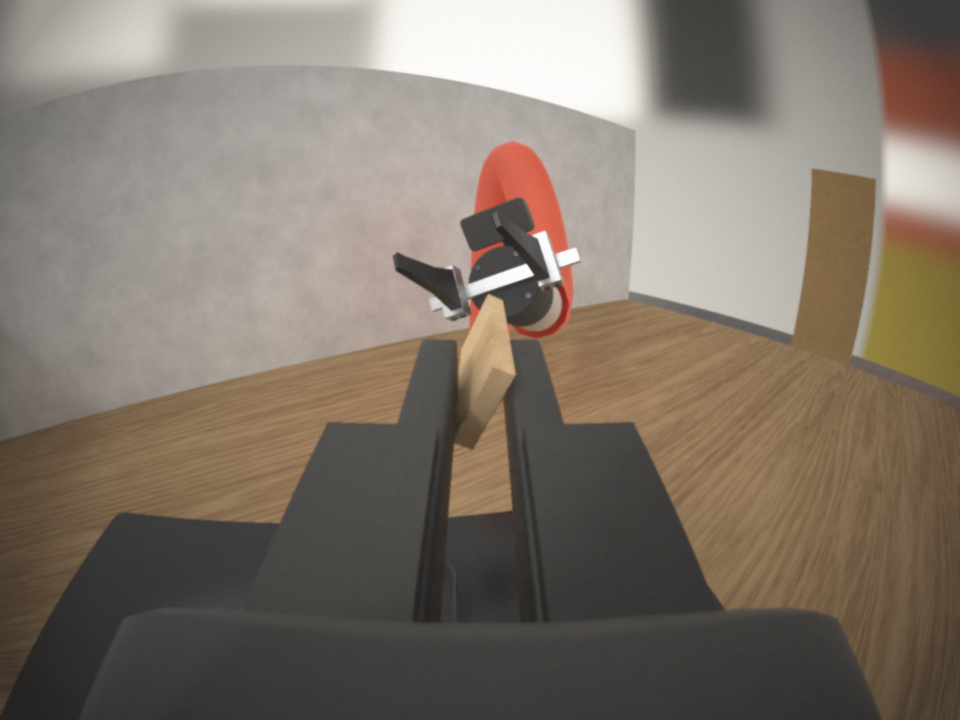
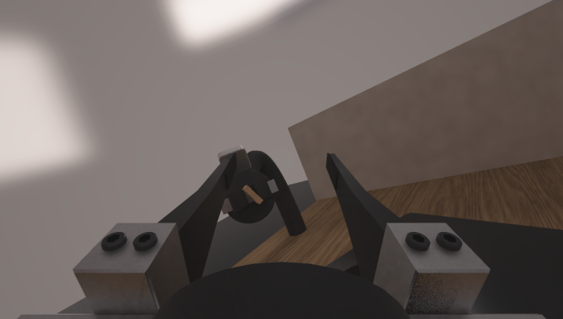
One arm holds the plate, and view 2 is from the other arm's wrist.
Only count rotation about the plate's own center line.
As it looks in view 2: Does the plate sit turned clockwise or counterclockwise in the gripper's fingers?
Counterclockwise

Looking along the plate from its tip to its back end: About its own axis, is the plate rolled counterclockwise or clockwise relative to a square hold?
Counterclockwise

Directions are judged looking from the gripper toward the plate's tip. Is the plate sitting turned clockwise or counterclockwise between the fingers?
Clockwise
